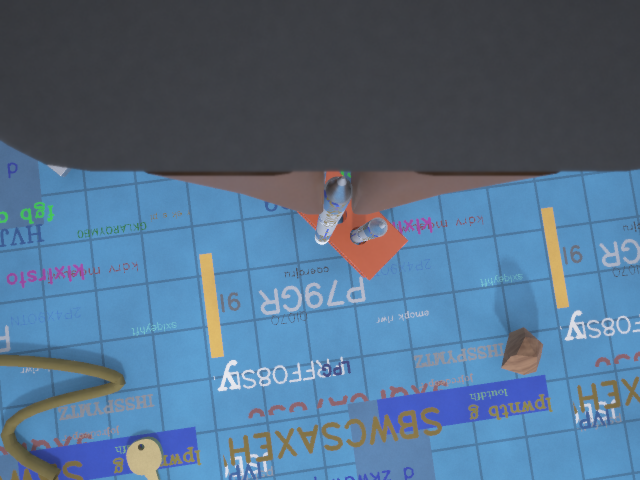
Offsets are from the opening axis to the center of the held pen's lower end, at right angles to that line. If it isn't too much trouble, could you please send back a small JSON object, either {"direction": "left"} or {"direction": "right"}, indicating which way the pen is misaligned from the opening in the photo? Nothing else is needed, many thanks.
{"direction": "left"}
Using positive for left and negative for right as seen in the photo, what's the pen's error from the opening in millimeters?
+8.7 mm
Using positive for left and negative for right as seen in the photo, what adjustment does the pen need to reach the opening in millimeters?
-8.7 mm
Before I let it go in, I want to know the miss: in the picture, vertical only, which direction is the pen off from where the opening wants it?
Down
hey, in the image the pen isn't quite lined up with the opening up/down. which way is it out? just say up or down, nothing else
down
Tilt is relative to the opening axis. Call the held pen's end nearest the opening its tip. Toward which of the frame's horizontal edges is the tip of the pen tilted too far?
Toward the bottom edge
